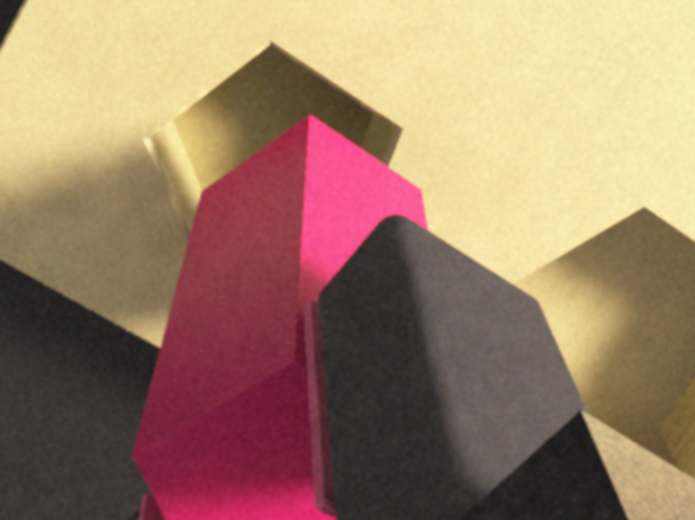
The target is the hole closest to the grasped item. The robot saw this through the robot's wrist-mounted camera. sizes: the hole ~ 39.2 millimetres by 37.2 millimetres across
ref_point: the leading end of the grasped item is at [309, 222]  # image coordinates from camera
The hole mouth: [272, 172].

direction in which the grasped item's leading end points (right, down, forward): [0.13, -0.54, 0.83]
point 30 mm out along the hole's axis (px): [273, 262]
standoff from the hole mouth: 9.1 mm
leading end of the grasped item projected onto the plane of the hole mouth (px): [307, 196]
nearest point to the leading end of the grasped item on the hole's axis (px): [272, 196]
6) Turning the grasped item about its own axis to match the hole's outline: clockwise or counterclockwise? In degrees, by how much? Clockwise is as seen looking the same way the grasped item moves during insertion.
0°
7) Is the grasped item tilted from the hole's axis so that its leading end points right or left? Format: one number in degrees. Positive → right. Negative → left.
3
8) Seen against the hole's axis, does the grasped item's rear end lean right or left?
left
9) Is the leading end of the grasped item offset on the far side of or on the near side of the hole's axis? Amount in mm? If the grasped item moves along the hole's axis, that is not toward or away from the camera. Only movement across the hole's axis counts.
far side, 4.7 mm
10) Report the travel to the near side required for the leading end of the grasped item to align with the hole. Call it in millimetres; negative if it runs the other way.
4.7
